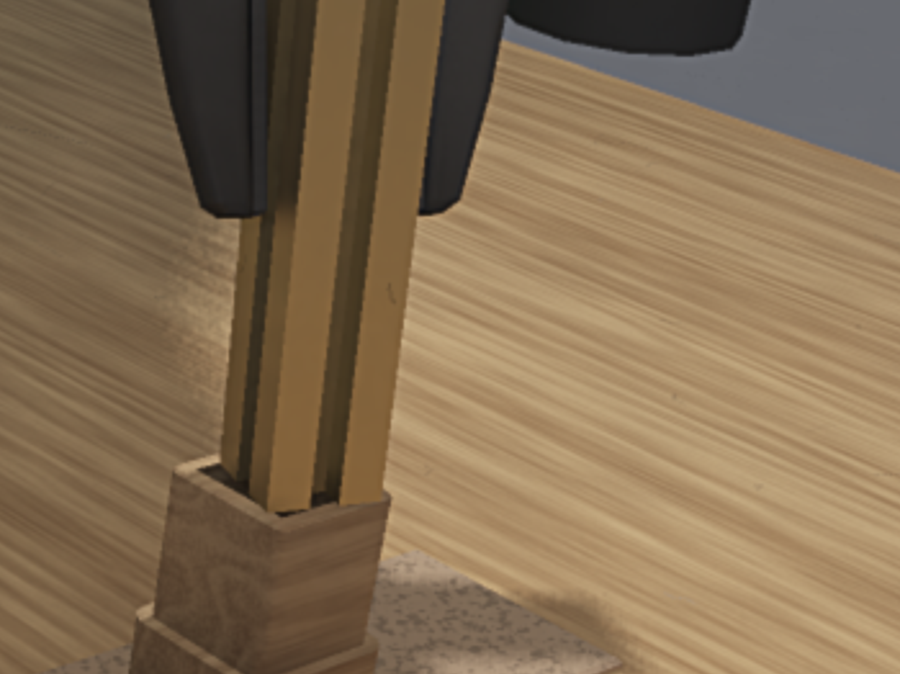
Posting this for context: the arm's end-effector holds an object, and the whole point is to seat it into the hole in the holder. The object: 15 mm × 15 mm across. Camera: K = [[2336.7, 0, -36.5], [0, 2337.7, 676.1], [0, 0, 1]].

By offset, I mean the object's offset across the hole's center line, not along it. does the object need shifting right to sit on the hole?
no

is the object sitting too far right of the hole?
yes

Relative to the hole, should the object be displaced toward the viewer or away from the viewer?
Away from the viewer

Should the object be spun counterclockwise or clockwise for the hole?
Counterclockwise

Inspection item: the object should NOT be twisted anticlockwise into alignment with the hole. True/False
False

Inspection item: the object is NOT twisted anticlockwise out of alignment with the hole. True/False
True

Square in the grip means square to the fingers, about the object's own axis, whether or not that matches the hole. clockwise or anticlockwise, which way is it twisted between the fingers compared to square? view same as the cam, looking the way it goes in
anticlockwise

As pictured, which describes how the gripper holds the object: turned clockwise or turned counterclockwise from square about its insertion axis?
It's held turned counterclockwise from square.

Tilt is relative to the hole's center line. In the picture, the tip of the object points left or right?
right

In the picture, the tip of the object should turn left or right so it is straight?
left
